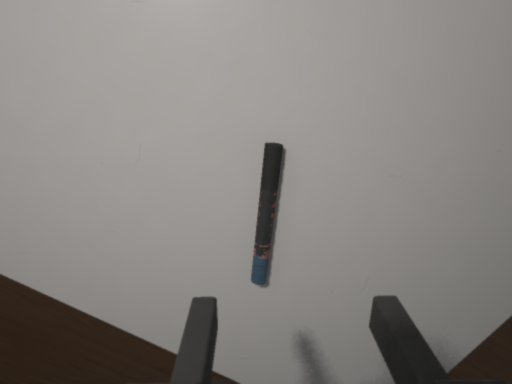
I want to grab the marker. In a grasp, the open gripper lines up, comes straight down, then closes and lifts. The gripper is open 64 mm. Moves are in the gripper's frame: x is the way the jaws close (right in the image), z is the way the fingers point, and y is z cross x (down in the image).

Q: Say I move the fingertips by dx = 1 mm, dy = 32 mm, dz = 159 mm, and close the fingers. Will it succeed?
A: No

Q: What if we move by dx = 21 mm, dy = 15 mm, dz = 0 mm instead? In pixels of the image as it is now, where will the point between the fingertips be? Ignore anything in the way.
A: (340, 338)

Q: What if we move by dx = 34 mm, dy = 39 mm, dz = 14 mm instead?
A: (354, 355)
